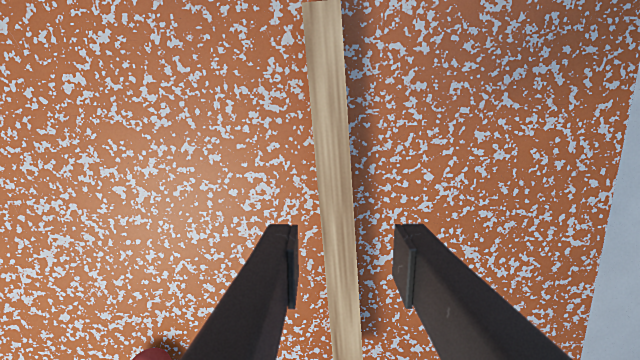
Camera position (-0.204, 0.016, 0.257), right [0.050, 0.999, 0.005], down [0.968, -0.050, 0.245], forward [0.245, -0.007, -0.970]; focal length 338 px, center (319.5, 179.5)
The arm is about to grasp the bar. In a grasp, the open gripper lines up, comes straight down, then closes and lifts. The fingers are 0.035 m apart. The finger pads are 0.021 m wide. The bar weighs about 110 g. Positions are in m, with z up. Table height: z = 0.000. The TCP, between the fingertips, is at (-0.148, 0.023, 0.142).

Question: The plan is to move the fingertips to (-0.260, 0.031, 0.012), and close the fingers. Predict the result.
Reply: A finger hits the bar on the way in.

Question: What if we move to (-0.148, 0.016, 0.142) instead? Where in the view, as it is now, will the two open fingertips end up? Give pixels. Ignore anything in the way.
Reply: (279, 251) and (373, 250)

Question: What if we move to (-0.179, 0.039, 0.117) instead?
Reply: (334, 152) and (418, 152)

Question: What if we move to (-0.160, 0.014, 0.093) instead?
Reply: (285, 184) and (354, 183)
